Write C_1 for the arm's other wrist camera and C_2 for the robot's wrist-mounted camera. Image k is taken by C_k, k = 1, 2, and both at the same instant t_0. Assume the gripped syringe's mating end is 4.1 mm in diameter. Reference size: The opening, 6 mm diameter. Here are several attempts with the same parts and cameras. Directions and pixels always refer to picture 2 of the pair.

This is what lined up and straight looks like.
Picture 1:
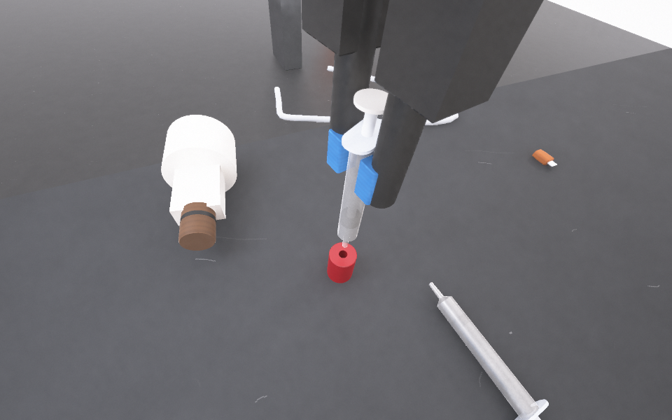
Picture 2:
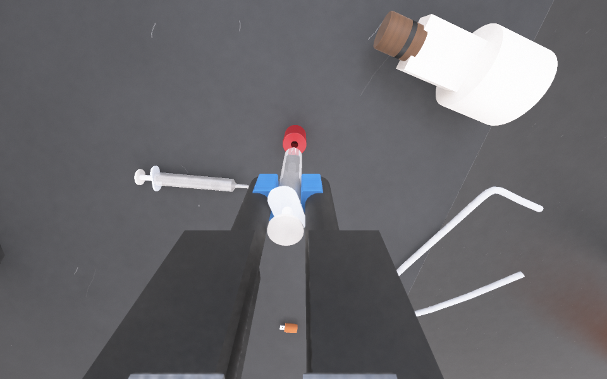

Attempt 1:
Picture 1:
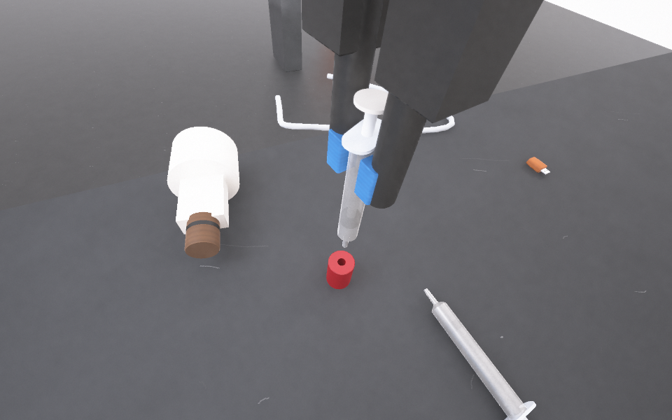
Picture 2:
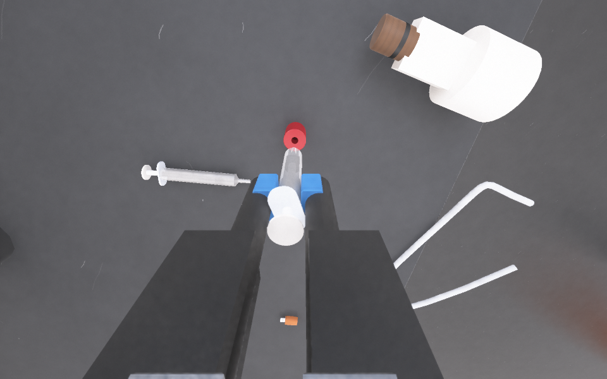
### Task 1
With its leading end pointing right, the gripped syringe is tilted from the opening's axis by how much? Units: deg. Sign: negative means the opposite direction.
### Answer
0
